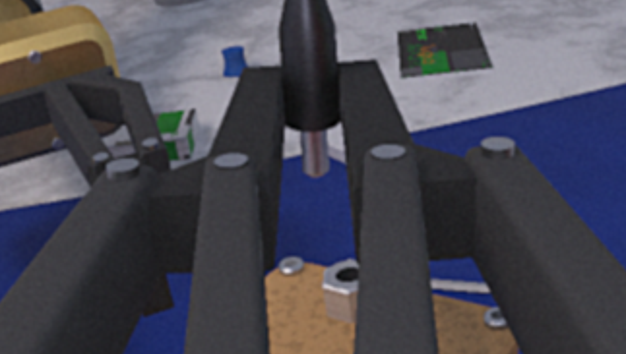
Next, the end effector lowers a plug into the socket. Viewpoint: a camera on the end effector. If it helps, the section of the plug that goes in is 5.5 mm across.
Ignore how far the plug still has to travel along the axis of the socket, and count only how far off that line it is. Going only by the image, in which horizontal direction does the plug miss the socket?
Leftward
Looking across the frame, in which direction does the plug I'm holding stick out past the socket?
To the left.
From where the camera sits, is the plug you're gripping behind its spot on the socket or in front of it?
In front
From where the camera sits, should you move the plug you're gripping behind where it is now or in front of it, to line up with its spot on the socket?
Behind
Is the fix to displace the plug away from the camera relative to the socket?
Yes
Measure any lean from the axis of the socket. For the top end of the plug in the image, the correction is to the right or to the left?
left
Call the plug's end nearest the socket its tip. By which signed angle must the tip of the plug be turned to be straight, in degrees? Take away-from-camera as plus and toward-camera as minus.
+3°
